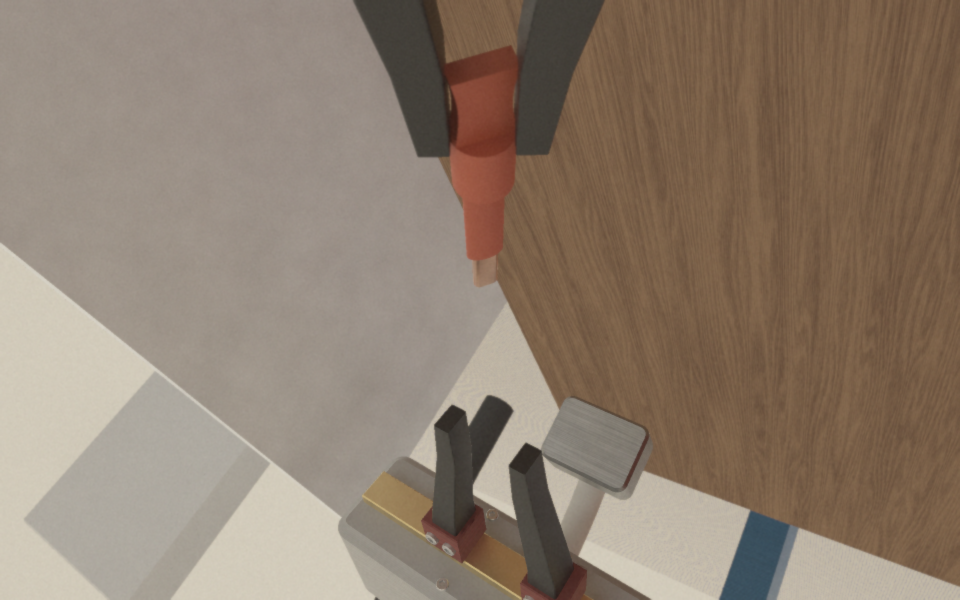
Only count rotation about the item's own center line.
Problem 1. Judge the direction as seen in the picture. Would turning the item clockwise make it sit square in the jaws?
Yes
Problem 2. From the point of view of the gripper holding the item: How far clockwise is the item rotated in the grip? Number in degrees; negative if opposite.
-19.0
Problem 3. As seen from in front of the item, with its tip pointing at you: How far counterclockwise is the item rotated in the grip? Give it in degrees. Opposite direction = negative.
-19.0
